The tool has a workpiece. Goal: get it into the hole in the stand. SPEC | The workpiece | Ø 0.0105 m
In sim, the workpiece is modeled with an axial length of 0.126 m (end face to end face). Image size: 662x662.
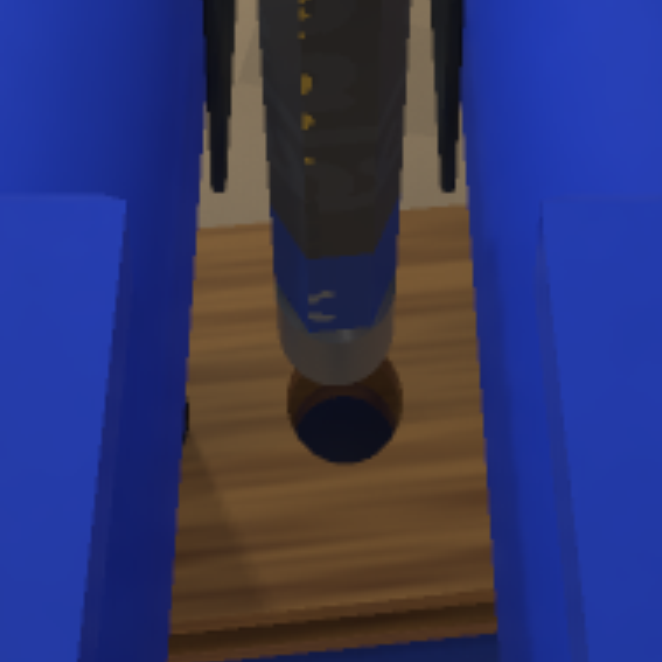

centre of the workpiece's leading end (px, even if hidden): x=335, y=327

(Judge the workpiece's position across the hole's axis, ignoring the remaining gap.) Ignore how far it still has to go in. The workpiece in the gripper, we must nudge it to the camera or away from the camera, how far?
Away from the camera, 1.1 mm.

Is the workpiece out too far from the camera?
No
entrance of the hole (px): x=344, y=399

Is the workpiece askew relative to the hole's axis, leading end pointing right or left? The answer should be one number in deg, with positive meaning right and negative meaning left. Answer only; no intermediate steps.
0
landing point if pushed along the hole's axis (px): x=335, y=410
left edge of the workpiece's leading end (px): x=288, y=326

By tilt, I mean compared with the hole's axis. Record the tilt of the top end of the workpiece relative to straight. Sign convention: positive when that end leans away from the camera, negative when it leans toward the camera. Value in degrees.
2°

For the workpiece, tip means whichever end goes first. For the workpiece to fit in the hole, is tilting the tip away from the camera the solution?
Yes
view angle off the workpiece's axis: 19°

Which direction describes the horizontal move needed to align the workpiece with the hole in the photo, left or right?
Right
